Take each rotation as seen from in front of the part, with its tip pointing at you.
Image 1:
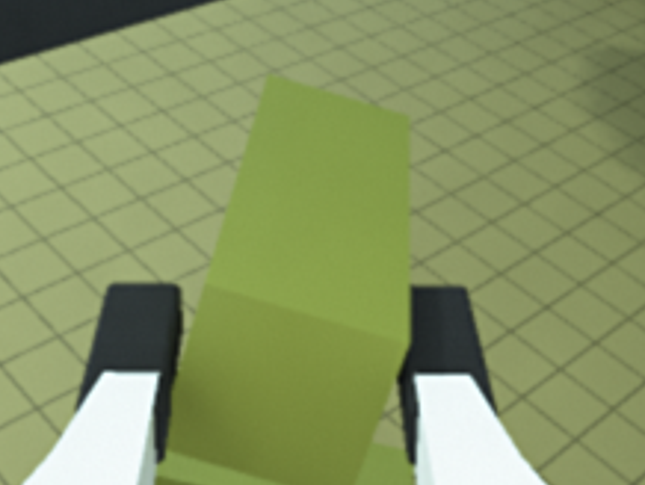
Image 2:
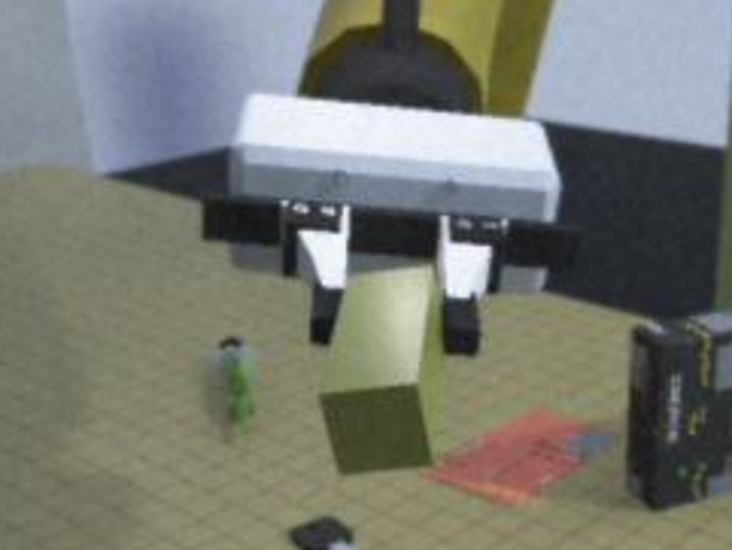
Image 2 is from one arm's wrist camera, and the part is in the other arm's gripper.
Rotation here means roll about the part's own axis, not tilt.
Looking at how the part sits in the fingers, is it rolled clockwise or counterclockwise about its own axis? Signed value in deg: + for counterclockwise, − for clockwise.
15

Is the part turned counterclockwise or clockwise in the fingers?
Counterclockwise
